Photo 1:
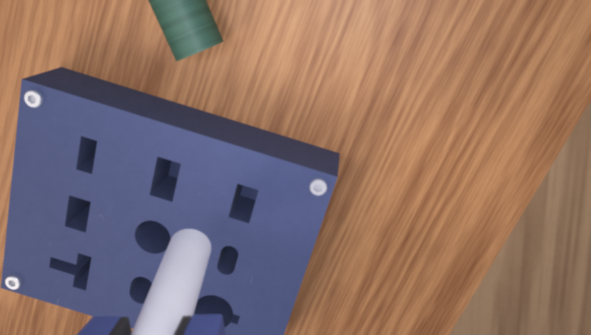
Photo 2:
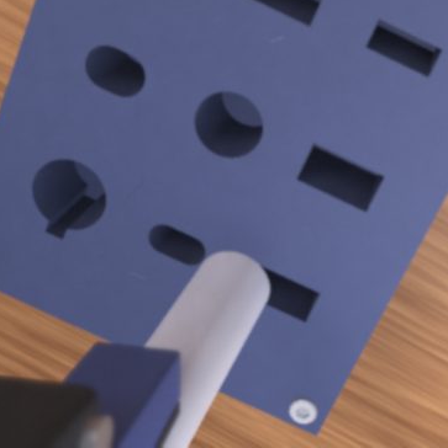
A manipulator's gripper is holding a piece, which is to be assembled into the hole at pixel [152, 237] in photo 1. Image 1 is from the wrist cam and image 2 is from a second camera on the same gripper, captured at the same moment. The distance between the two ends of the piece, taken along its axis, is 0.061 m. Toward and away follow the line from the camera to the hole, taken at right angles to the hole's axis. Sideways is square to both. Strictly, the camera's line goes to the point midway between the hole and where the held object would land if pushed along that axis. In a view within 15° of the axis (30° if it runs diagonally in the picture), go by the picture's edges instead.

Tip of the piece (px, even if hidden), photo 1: (191, 244)
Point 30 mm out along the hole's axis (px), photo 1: (120, 278)
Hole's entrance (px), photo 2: (228, 125)
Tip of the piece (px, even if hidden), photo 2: (236, 279)
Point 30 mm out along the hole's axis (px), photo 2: (184, 177)
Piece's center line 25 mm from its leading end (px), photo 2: (187, 359)
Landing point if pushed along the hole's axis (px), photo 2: (262, 232)
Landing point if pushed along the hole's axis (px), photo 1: (208, 217)
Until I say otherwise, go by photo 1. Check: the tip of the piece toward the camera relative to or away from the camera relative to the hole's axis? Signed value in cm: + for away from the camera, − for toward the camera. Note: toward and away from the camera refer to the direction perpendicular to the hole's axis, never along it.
-2.1
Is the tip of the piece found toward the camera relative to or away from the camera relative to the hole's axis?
Toward
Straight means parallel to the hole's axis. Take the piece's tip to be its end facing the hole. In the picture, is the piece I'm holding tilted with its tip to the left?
Yes
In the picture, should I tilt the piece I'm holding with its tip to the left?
No
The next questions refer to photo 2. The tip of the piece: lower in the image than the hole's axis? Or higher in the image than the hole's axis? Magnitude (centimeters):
Lower, 2.4 cm
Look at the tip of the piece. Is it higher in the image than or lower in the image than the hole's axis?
Lower
